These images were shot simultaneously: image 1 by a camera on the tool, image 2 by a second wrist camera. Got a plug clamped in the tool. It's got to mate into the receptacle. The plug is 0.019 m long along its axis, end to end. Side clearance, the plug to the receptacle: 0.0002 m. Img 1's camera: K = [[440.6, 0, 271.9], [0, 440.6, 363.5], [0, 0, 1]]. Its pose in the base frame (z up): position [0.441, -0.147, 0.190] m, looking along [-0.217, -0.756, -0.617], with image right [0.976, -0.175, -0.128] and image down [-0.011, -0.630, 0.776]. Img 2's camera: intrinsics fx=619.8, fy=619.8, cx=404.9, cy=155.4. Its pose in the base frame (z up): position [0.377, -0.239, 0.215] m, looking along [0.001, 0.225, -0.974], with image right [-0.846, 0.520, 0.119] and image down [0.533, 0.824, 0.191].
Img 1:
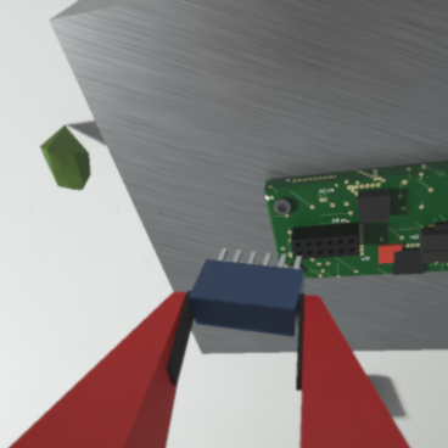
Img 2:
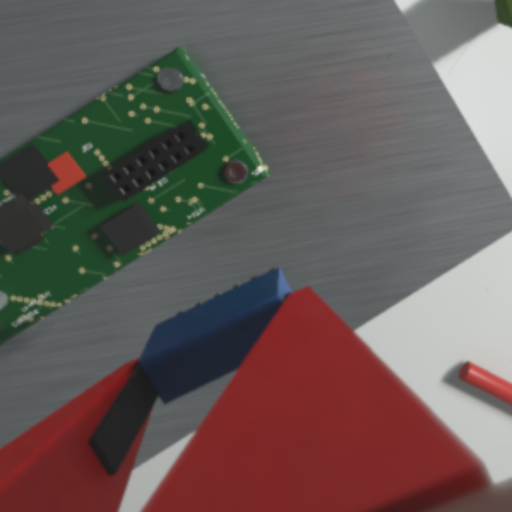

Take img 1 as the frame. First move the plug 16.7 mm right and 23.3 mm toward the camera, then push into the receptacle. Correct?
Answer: Not yet. That move goes the wrong way. Swing the plug's rear end 4° right, pivoting on its leading end. Roll it 9° counterclockwise, as seen from its rear end. Move the plug 16.7 mm right and 23.3 mm away from the camera. Then push it straight in.

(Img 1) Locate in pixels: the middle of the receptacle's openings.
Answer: (325, 247)

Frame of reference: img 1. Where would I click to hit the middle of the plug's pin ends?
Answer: (261, 260)

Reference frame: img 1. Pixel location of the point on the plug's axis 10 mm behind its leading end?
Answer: (252, 288)

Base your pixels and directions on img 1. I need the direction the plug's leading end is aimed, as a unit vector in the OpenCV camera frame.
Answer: [0.20, -0.77, 0.61]

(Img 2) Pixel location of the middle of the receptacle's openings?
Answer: (153, 163)

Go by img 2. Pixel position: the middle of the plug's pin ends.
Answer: (232, 300)

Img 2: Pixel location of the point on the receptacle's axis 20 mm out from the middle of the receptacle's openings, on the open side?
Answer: (125, 183)

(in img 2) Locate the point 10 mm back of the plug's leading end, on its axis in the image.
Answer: (226, 324)

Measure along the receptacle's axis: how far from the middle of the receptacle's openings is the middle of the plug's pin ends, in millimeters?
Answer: 39.7 mm

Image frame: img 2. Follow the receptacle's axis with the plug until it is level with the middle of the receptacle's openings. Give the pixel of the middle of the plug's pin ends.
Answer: (257, 231)

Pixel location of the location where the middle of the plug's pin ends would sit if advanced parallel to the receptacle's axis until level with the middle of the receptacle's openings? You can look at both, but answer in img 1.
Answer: (281, 173)
